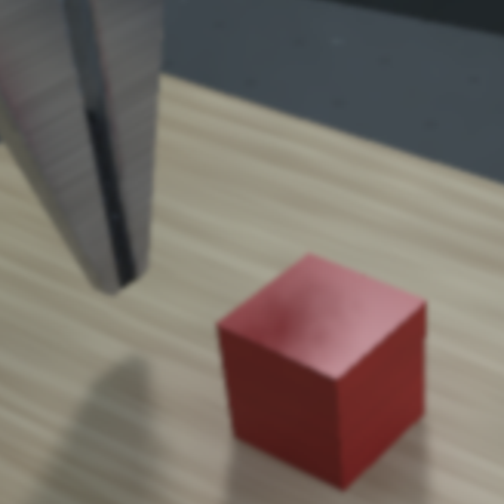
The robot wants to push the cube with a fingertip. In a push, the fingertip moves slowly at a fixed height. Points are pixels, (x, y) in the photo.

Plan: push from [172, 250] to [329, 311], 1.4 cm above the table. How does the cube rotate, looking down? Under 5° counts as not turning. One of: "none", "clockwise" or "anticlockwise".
clockwise
